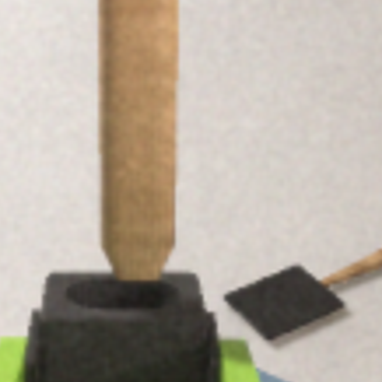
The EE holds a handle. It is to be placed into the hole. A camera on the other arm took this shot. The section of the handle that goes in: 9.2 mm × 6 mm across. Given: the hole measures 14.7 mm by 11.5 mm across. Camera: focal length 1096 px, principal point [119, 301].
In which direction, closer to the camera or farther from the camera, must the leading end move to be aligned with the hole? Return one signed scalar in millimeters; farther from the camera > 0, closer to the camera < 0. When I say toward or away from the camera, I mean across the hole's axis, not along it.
1.9

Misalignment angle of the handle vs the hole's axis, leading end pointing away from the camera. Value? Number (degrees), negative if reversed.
0

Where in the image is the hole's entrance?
[123, 293]

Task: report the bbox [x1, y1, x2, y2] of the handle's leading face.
[114, 271, 159, 280]

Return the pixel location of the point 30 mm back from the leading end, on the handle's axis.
[138, 27]

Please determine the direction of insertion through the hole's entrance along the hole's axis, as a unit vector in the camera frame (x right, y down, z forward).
[-0.01, 0.94, 0.35]

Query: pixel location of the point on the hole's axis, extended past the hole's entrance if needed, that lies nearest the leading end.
[123, 270]

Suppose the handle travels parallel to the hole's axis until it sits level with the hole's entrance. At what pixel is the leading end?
[137, 298]
